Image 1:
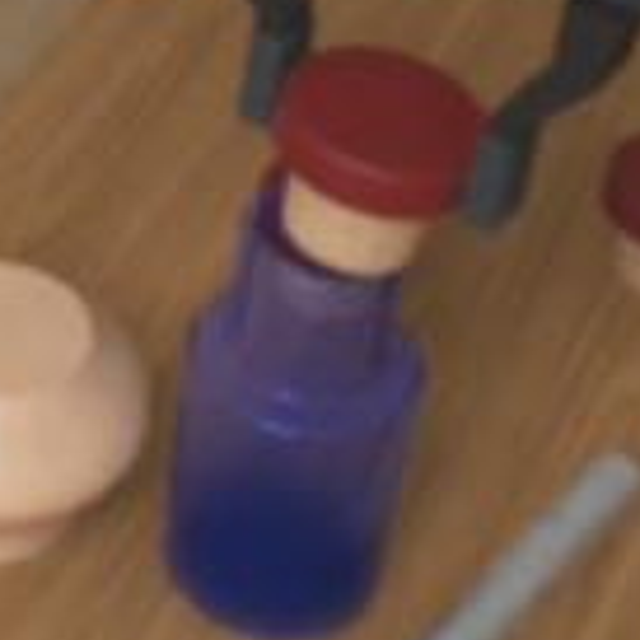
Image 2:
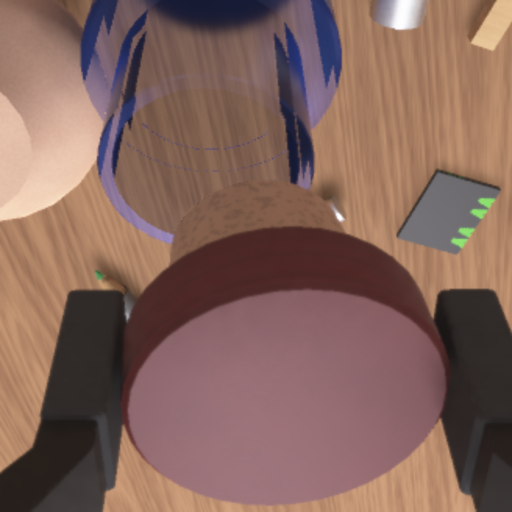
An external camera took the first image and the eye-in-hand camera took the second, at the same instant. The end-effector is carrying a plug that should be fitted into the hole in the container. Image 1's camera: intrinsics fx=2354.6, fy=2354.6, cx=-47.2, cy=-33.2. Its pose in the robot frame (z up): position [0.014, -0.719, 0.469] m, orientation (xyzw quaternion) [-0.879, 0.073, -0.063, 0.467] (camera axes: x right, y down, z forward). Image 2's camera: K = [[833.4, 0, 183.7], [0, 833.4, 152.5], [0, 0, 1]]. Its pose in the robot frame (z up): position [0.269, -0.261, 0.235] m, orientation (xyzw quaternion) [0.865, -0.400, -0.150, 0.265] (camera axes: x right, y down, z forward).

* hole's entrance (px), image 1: [326, 232]
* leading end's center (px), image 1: [350, 226]
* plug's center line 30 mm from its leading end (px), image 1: [382, 126]
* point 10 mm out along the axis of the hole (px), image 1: [332, 199]
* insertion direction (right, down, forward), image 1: [-0.04, 0.83, 0.56]
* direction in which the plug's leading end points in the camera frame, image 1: [-0.14, 0.81, 0.57]
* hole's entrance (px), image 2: [205, 169]
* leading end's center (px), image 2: [257, 251]
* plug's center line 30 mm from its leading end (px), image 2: [282, 381]
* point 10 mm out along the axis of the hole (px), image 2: [203, 202]
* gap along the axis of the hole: 12.6 mm
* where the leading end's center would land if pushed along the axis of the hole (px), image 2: [255, 206]
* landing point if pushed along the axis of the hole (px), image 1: [342, 268]

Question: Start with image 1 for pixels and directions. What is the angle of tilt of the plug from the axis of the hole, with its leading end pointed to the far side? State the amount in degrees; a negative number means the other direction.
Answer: 0

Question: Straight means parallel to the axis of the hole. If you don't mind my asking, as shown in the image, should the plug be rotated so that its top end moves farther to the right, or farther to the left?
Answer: Its top end should move 6° farther to the left.

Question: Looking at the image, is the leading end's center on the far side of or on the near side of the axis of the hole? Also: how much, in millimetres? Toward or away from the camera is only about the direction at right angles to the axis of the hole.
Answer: near side, 11.9 mm

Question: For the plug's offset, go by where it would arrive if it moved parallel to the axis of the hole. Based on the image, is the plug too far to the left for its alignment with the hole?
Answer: No

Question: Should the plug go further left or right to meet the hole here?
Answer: left
